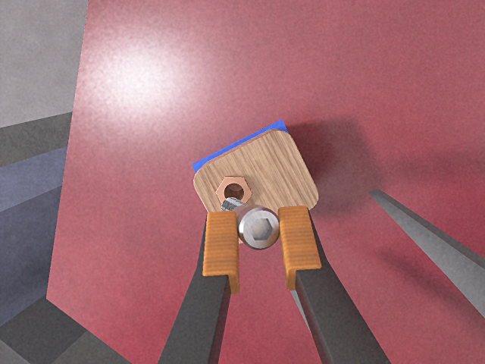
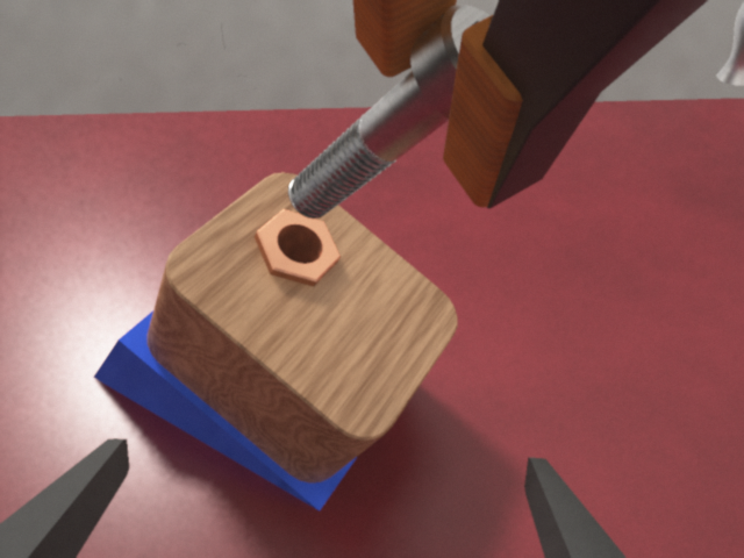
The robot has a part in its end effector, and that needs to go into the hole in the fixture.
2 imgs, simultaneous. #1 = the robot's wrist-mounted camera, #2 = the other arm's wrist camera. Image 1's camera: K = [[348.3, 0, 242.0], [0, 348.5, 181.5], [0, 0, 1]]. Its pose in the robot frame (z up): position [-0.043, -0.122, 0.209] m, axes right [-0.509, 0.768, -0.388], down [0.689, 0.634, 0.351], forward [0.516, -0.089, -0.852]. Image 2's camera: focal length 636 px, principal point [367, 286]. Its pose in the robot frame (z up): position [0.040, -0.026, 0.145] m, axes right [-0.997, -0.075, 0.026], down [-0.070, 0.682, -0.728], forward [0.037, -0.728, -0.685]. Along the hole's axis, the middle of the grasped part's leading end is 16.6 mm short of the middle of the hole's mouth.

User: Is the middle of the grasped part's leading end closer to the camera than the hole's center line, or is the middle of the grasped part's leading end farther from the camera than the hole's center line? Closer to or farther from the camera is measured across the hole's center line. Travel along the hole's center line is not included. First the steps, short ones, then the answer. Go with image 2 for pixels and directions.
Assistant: Image 2: tip at [308, 197], hole at [300, 243]
Image 1: tip at [230, 206], hole at [234, 193]
Let g be the gap along the axis, d the offset away from image 2's camera, and s the offset to the right in image 2
s ≈ -3.1 mm
In image 2 it looks 9.1 mm out along the axis: 0.64 g + 0.77 d + 0.01 s = 9.1
In image 1 it looks 7.0 mm out along the axis: 0.21 g - 0.58 d - 0.78 s = 7.0
Solving: g = 16.6 mm, d = -1.9 mm
Answer: closer
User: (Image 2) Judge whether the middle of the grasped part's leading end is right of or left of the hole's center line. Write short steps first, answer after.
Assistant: Tip at [308, 197], hole at [300, 243]
Gap along the axis ≈ 16.6 mm
Pushed straight in, it lands at [285, 242]
Its miss has a component of 13.5 px left
Scale that way ≈ 4.4 px/mm
Offset = 13.5 / 4.4 = 3.1 mm
Answer: left
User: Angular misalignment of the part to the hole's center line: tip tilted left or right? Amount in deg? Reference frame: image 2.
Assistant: 14 degrees left
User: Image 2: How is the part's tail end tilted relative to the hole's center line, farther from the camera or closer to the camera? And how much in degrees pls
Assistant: 6 degrees closer
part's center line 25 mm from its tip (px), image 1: [242, 215]
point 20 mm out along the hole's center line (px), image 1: [232, 201]
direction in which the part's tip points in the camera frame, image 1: [-0.24, -0.08, 0.97]
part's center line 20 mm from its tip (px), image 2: [361, 153]
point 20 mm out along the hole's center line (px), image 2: [329, 189]
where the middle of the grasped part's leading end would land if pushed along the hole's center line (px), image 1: [232, 199]
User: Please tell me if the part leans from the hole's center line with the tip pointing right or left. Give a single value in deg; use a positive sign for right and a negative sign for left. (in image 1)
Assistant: -15
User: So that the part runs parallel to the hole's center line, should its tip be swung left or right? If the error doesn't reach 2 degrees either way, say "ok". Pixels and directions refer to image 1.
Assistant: right
